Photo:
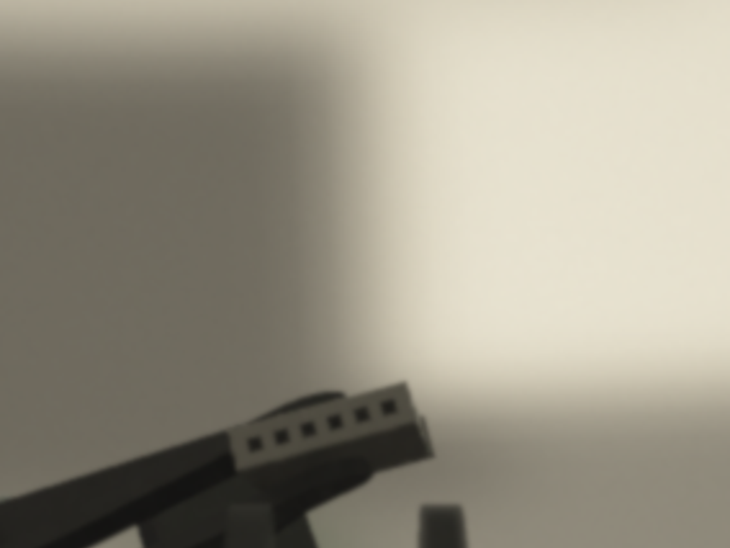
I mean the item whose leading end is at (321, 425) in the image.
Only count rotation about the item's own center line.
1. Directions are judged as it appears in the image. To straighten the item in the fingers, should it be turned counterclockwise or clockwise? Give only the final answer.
Counterclockwise
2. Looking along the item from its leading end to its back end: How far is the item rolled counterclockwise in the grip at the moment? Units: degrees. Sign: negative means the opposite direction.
-4
